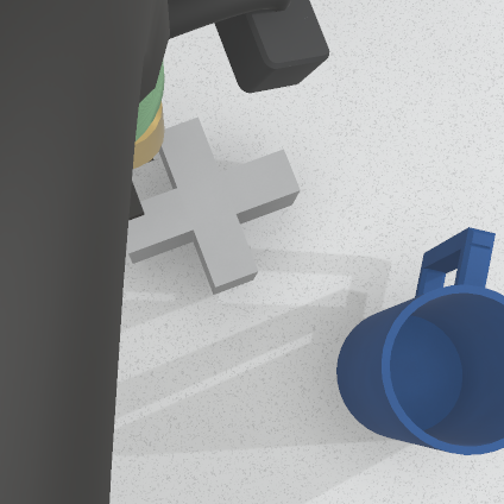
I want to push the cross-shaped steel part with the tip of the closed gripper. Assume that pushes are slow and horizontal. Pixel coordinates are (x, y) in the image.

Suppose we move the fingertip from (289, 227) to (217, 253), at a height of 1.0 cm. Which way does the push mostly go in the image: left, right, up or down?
left

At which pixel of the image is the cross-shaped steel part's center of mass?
(206, 208)

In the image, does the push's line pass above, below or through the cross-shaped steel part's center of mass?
Below it

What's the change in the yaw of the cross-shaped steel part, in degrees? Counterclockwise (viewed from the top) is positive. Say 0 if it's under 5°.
-18
